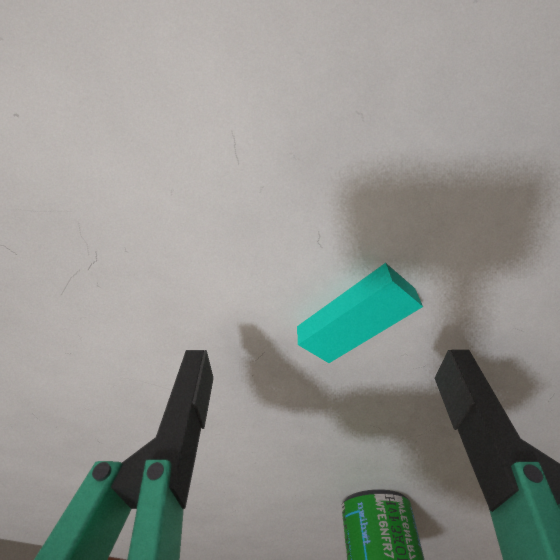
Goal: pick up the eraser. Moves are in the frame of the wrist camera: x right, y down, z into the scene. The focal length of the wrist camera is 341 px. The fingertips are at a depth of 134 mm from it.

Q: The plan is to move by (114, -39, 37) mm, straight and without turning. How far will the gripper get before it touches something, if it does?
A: About 52 mm
